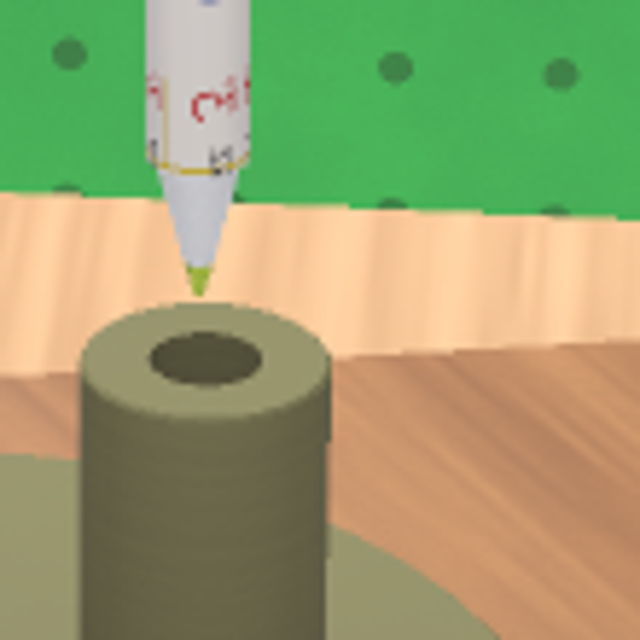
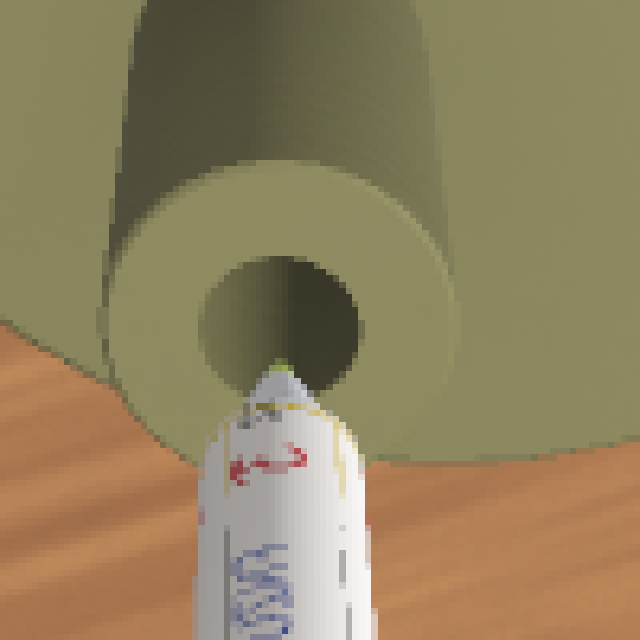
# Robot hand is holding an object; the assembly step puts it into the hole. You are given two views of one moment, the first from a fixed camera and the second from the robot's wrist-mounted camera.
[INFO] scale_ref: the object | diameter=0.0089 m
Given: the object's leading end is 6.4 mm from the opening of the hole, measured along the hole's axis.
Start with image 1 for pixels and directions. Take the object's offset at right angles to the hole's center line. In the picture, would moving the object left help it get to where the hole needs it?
No
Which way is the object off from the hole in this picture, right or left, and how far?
Left, 0.7 mm
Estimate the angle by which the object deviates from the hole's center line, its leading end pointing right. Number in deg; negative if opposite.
1
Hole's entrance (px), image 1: [205, 359]
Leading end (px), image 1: [199, 294]
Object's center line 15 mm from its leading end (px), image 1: [198, 138]
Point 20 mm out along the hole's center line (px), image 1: [209, 152]
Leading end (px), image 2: [279, 367]
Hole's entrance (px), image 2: [279, 331]
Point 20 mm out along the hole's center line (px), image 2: [279, 489]
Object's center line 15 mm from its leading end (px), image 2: [282, 486]
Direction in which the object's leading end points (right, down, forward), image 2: [-0.08, -0.53, 0.85]
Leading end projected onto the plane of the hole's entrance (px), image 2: [279, 320]
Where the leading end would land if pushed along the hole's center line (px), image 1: [198, 359]
